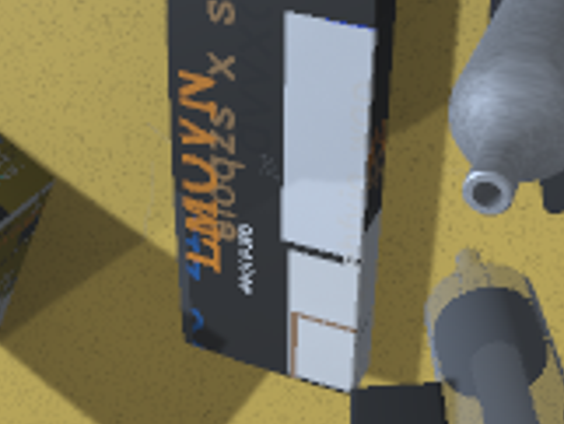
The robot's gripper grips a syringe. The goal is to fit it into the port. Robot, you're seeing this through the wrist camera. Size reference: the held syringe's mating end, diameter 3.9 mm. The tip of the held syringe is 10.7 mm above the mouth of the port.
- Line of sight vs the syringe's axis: 35 degrees
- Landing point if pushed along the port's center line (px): (486, 213)
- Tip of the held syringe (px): (467, 257)
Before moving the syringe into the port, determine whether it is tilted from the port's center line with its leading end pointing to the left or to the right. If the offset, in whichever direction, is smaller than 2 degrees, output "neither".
Left
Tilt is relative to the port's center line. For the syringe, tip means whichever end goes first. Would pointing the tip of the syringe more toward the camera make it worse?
No
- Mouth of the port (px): (487, 194)
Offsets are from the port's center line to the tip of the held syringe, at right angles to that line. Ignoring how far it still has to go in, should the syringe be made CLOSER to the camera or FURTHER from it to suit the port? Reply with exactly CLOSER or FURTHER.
CLOSER
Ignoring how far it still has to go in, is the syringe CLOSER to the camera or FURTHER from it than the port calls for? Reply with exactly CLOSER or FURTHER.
FURTHER
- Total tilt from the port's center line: 22 degrees
